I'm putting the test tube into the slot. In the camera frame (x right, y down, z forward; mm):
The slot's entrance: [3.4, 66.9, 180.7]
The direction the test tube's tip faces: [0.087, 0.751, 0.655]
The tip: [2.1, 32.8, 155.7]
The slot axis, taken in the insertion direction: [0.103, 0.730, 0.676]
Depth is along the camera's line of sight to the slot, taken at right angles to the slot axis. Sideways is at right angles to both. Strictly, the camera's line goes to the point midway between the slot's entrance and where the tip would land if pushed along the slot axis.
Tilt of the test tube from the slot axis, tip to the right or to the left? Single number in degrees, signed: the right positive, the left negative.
-1
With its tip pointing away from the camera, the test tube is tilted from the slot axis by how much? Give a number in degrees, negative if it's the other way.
-2
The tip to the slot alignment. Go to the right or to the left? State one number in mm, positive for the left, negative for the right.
3.7
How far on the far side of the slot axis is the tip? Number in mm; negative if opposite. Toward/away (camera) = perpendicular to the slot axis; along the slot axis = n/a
4.4
